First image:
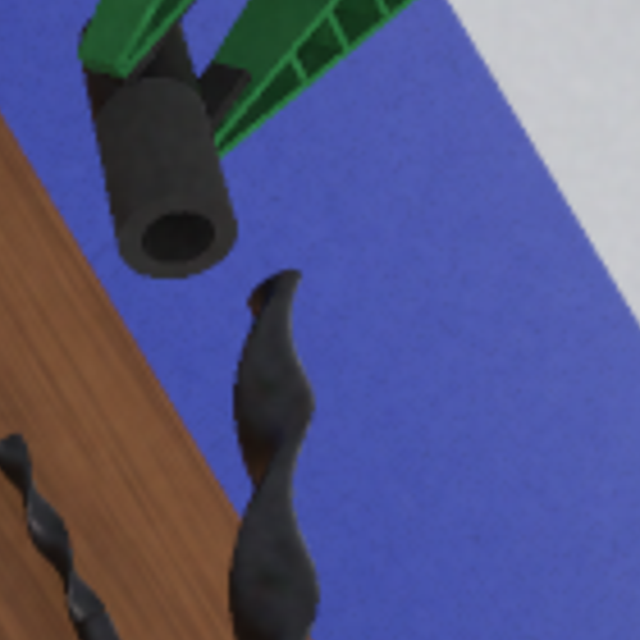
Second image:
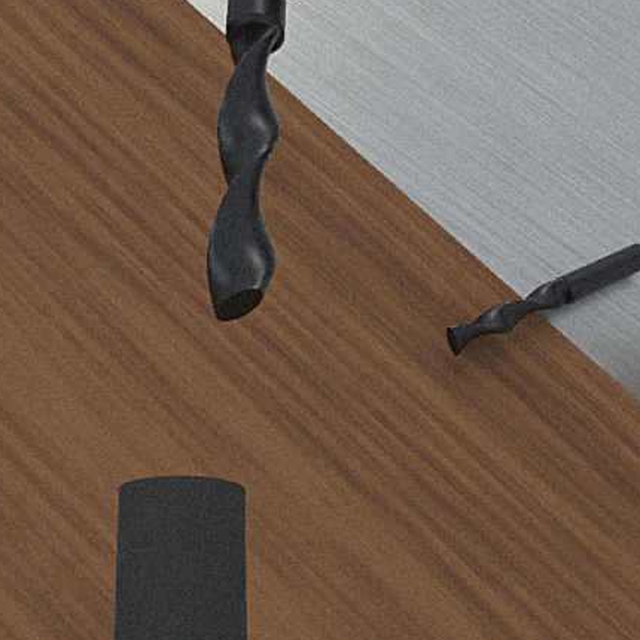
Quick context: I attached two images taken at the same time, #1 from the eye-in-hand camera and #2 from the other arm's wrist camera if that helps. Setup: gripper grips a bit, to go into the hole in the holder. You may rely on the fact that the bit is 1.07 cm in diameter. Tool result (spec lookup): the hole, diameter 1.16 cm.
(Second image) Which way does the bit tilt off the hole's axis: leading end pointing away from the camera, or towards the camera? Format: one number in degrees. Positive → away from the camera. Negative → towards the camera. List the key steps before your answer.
Leading end at (238, 305)
50 mm back along its center line: (253, 64)
If it were straight, that would be at (235, 24)
The difference has a component of 34.8 px away from the camera
At about 3.4 px/mm, that's 34.8 / 3.4 = 10.2 mm
Its rear end leans asin(10.2 / 50) = 12° that way, so its leading end points towards the camera
So: -12

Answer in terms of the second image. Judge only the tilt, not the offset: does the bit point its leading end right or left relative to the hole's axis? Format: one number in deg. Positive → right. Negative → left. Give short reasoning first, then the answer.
Leading end at (238, 305)
50 mm back along its center line: (253, 64)
If it were straight, that would be at (235, 24)
The difference has a component of 19.2 px right
At about 5.9 px/mm, that's 19.2 / 5.9 = 3.3 mm
Its rear end leans asin(3.3 / 50) = 4° that way, so its leading end points left
So: -4

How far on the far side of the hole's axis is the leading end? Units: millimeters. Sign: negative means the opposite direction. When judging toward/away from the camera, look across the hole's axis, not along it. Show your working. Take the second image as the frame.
The second image: leading end at (238, 305), hole at (182, 490)
The first image: leading end at (274, 289), hole at (178, 238)
Let g be the gap along the axis, d the offset away from the second image's camera, and s the offset to the right in the second image
s ≈ 8.5 mm
In the second image it looks 26.8 mm out along the axis: 0.98 g - 0.21 d + 0.01 s = 26.8
In the first image it looks 11.2 mm across the axis (right is positive): -0.97 d - 0.25 s = 11.2
Solving: g = 24.3 mm, d = -13.7 mm
So: -13.7
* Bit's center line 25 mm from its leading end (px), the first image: (274, 441)
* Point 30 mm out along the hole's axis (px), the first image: (214, 389)
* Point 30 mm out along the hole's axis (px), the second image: (183, 303)
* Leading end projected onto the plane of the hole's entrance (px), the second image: (240, 468)
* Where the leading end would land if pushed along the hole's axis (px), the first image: (239, 169)
